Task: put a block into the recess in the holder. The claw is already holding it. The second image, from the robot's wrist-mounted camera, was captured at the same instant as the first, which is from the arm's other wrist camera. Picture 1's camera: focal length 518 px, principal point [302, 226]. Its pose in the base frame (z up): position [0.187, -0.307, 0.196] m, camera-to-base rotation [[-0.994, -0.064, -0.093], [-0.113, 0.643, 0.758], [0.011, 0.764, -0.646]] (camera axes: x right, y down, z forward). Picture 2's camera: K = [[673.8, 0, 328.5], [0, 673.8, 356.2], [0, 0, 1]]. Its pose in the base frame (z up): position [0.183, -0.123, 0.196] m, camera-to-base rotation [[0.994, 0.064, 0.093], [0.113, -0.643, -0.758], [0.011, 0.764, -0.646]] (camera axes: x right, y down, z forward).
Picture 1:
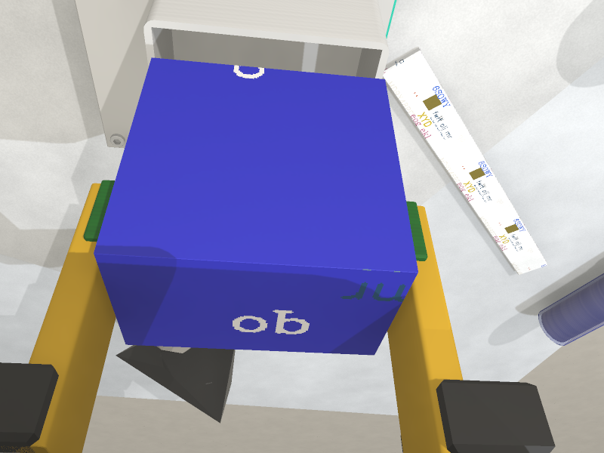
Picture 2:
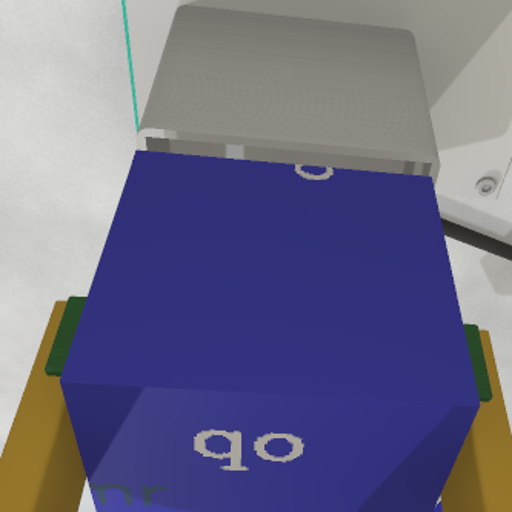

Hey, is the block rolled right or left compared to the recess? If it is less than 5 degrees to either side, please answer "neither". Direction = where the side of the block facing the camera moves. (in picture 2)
neither
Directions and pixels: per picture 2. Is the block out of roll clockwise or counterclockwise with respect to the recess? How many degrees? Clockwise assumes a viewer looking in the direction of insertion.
0 degrees
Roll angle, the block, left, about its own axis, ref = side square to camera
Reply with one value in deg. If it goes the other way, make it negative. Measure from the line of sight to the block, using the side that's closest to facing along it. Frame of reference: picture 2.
-1
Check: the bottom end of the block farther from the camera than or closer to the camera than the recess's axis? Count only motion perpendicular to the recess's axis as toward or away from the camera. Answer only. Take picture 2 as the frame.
Closer
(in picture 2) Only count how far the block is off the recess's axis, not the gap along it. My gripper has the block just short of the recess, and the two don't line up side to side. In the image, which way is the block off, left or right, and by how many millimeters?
Left, 1 mm
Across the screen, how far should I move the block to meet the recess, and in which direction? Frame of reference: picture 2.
1 mm to the right
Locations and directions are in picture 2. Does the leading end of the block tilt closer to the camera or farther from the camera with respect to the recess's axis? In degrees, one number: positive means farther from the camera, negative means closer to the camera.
2
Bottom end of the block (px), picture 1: [266, 124]
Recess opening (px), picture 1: [264, 99]
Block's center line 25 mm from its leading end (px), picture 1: [262, 193]
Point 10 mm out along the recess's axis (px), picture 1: [263, 122]
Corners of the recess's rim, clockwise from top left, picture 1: [151, 27], [382, 49], [355, 156], [164, 141]
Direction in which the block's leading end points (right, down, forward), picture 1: [-0.01, -0.79, 0.62]
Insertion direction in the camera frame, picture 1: [-0.01, -0.76, 0.65]
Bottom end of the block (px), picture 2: [281, 237]
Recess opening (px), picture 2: [285, 222]
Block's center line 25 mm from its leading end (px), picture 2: [277, 319]
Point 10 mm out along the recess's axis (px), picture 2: [284, 251]
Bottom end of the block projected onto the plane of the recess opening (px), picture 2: [282, 213]
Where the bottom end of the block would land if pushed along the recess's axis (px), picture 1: [267, 106]
